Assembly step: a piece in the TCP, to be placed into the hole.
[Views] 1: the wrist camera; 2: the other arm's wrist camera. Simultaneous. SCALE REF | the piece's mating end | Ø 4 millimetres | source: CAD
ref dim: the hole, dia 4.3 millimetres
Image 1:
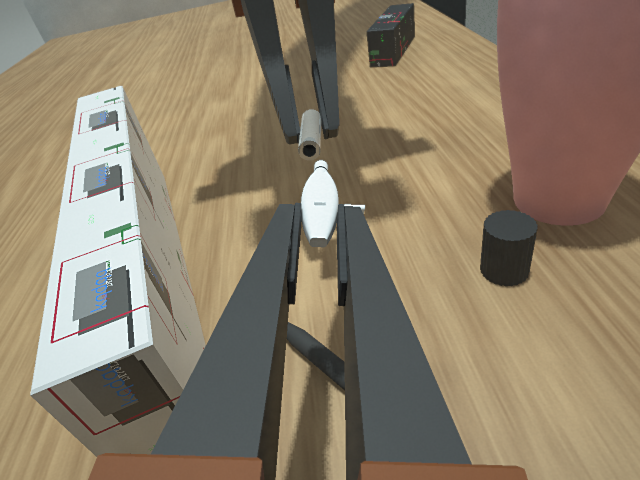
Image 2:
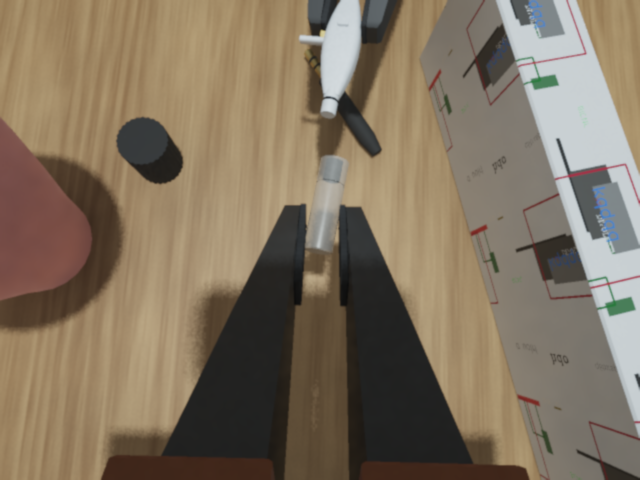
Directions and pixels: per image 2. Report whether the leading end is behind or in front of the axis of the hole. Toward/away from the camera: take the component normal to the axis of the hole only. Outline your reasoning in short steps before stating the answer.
Image 2: leading end at (327, 114), hole at (334, 161)
Image 1: leading end at (321, 165), hole at (309, 150)
Let g be the gap along the axis, d the offset away from image 2's camera, and s the offset to the right in image 2
s ≈ -4.2 mm
In image 2 it looks 11.4 mm out along the axis: 0.93 g - 0.38 d - 0.01 s = 11.4
In image 1 it looks 4.2 mm out along the axis: 0.48 g + 0.85 d + 0.21 s = 4.2
Solving: g = 11.9 mm, d = -0.7 mm
Answer: In front
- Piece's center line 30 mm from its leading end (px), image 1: (319, 228)
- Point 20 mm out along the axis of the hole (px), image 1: (306, 184)
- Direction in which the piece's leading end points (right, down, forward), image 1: [0.02, -0.64, 0.76]
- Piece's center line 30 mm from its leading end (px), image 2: (347, 16)
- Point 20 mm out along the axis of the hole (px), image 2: (348, 92)
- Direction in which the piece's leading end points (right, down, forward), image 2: [-0.19, 0.96, -0.20]
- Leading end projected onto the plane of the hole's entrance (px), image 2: (319, 157)
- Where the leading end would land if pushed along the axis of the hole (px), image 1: (321, 146)
